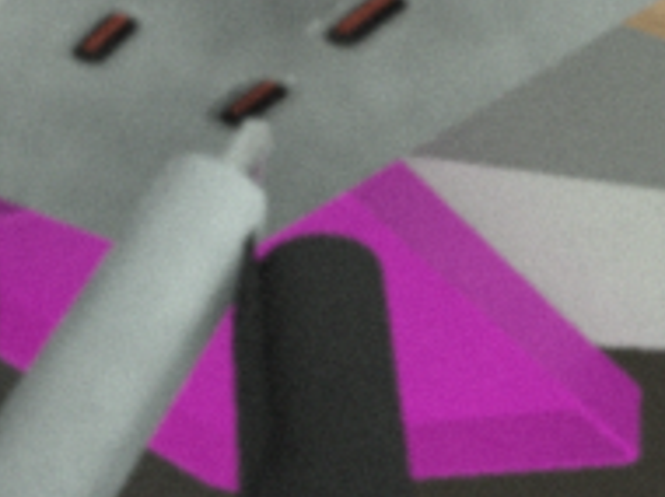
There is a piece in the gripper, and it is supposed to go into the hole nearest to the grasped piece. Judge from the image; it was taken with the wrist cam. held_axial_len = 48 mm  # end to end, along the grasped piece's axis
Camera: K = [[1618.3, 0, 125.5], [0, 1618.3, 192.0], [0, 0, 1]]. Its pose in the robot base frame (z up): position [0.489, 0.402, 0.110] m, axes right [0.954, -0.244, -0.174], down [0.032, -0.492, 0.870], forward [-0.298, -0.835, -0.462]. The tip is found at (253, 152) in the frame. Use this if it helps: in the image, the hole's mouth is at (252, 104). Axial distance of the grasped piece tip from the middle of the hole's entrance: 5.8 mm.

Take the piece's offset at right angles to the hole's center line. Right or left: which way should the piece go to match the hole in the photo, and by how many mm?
Left, 1 mm

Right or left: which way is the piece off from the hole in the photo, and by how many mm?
Right, 1 mm

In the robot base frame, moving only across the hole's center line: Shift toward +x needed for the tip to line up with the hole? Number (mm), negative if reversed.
-1
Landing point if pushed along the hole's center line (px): (263, 90)
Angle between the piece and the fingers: 29°

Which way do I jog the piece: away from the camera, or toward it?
away
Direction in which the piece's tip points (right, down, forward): [0.48, -0.69, 0.54]

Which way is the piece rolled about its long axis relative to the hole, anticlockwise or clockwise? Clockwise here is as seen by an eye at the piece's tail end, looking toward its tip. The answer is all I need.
Anticlockwise

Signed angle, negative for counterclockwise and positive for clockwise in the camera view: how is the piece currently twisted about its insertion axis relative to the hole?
-26°

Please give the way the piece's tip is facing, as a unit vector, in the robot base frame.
[0.27, -0.23, -0.93]

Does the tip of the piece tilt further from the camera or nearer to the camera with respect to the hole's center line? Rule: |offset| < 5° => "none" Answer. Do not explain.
Further

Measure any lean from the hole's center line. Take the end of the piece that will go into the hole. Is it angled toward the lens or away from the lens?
Away from the lens

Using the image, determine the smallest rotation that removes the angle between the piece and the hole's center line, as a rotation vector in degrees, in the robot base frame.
[14, 16, 0]
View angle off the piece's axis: 53°
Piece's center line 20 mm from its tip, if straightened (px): (216, 386)

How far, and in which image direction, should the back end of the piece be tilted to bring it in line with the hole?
19° to the right

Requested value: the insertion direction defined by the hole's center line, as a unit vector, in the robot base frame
[0.00, 0.00, -1.00]
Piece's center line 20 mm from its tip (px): (133, 339)
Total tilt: 21°
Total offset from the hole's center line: 3 mm
